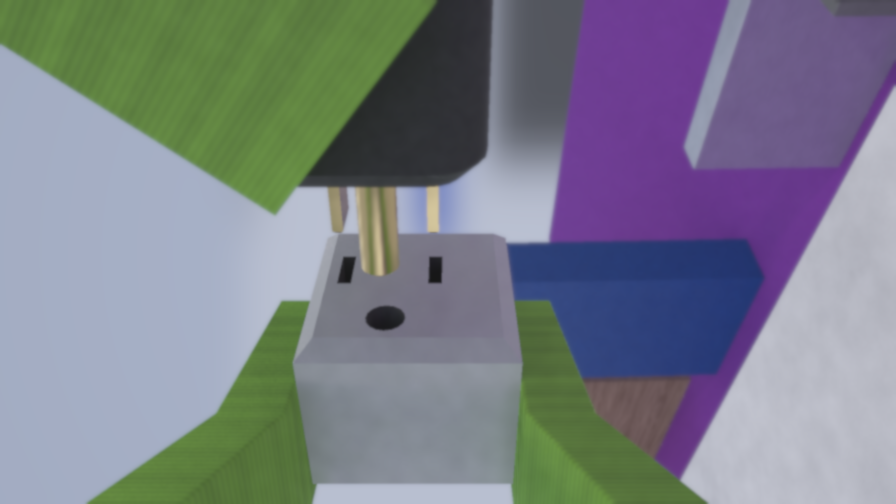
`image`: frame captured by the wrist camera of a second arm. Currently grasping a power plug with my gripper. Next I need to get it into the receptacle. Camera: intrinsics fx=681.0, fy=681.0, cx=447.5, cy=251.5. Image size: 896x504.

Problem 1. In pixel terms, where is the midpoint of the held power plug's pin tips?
[384, 242]
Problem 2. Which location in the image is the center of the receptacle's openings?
[388, 290]
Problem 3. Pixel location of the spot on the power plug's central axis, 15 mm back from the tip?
[377, 135]
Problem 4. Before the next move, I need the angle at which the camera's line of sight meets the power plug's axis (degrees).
58
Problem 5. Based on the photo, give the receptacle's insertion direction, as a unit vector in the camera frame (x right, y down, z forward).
[0.00, 0.84, 0.55]
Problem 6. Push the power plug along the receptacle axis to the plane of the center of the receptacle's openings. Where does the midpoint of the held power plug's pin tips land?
[387, 290]
